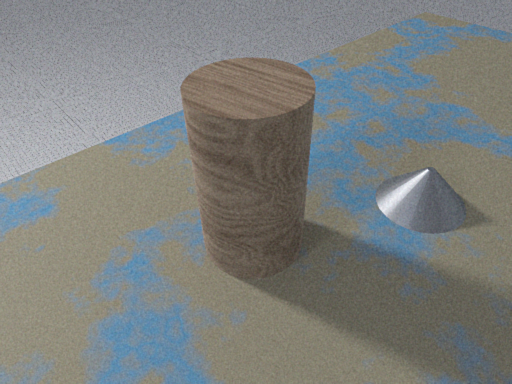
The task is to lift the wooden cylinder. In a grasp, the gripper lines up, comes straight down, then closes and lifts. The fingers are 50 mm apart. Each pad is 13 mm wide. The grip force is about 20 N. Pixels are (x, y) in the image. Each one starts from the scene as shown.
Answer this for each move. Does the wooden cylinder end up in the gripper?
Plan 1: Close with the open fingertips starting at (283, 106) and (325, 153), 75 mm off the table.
No
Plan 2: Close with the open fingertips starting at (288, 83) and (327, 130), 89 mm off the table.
No
